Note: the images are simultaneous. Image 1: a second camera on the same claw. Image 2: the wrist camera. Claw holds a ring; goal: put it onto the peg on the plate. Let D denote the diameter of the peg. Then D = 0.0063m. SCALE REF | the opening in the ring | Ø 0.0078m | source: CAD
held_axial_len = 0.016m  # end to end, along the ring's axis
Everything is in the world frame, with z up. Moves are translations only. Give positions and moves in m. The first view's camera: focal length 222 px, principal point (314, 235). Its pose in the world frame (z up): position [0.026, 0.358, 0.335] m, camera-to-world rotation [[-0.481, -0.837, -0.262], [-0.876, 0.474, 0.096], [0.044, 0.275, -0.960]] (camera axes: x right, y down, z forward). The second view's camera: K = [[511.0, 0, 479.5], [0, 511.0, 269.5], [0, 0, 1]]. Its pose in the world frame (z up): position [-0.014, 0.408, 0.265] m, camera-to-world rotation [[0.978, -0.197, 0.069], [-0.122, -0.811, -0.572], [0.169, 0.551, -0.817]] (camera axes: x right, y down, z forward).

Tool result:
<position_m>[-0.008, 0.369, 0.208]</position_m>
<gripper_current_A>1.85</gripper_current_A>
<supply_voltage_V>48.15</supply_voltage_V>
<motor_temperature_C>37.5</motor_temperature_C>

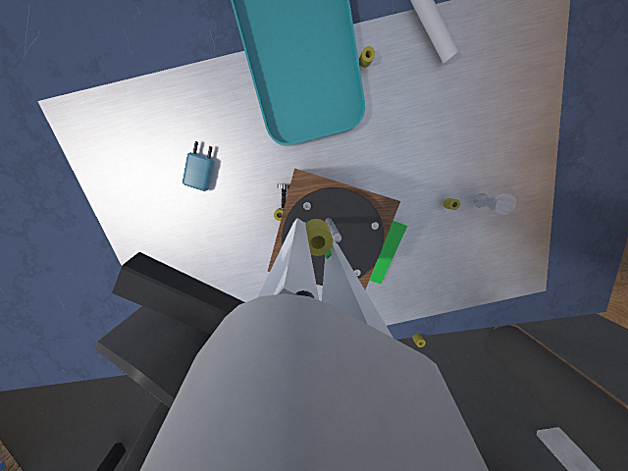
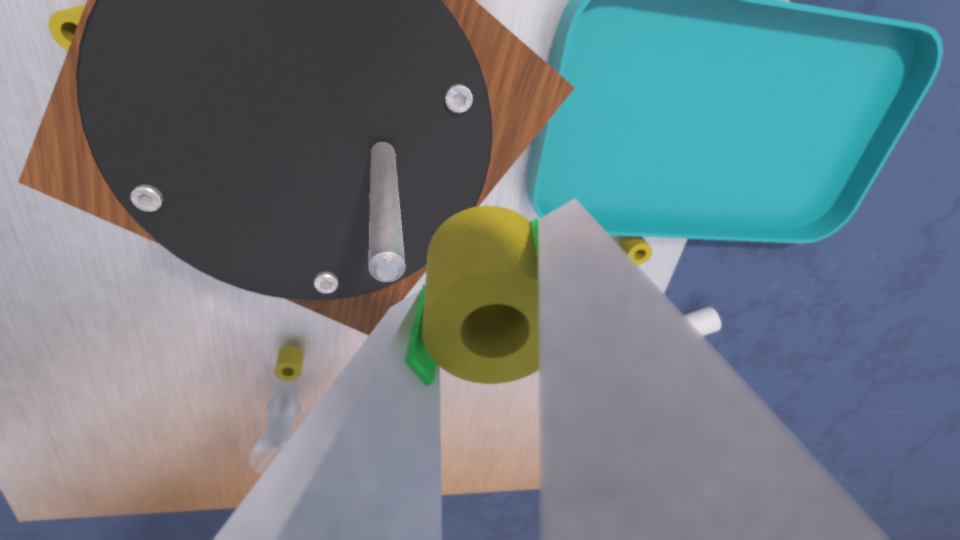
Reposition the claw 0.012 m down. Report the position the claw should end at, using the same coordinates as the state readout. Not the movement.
[-0.008, 0.369, 0.196]
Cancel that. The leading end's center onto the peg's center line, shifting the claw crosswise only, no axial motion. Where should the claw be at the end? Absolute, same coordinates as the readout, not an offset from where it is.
[-0.024, 0.360, 0.208]
